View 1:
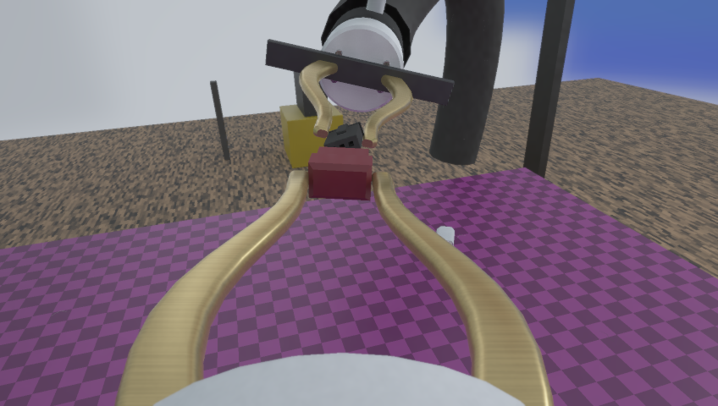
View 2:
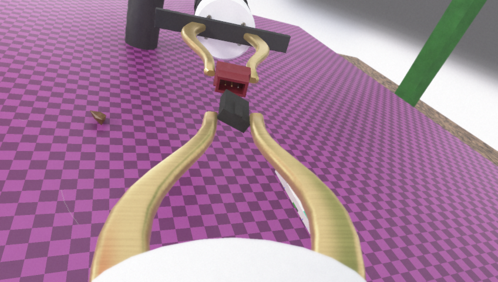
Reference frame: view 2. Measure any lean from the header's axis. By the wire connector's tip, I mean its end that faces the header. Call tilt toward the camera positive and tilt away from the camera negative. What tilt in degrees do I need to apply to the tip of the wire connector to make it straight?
-3°
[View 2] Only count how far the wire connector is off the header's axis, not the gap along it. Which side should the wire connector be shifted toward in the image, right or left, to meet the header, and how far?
Left, 1.8 mm
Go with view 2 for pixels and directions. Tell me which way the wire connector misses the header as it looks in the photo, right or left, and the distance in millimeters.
Right, 1.8 millimeters
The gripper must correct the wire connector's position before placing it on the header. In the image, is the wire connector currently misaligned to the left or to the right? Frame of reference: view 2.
To the right
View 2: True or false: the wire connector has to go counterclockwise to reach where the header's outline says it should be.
True.
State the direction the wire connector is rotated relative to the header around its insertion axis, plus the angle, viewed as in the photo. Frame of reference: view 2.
clockwise, 21°
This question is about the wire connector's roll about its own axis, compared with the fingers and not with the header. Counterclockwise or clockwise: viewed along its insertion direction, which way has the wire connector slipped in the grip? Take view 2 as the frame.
It has slipped clockwise in the grip.
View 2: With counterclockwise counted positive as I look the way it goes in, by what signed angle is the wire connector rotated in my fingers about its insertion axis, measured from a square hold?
-31°
